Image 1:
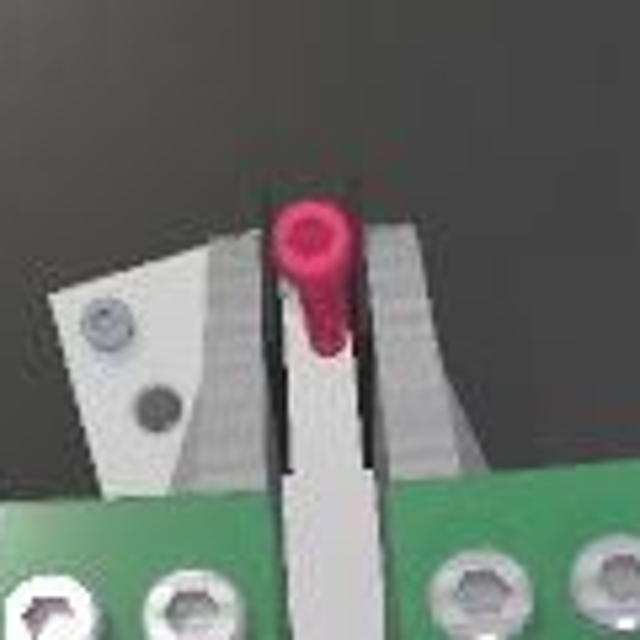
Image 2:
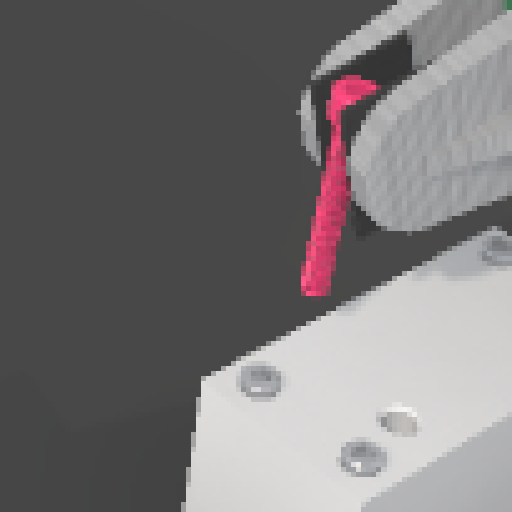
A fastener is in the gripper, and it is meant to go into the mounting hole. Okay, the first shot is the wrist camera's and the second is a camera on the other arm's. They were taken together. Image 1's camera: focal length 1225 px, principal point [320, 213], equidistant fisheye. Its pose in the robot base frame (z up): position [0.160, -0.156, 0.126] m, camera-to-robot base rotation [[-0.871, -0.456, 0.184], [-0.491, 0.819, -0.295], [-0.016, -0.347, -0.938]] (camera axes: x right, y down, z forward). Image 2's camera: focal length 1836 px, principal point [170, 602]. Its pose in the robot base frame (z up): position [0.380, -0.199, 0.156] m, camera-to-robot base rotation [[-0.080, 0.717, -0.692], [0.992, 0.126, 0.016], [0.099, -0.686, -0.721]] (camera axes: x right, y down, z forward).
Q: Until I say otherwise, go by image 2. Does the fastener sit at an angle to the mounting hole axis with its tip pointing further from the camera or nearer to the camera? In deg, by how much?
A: 1° further
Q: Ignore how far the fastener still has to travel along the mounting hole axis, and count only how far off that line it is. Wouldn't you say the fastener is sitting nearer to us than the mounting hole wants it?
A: No
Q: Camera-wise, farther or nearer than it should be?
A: Farther
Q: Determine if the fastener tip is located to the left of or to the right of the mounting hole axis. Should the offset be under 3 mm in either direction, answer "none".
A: Left
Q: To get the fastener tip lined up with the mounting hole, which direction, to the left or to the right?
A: Right
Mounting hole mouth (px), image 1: [158, 409]
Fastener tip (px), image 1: [328, 338]
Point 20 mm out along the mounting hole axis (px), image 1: [126, 366]
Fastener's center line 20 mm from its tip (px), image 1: [317, 280]
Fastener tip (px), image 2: [314, 289]
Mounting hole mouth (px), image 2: [400, 420]
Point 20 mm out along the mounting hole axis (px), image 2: [430, 300]
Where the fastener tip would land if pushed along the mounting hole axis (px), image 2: [303, 345]
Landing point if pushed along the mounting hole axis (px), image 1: [329, 361]
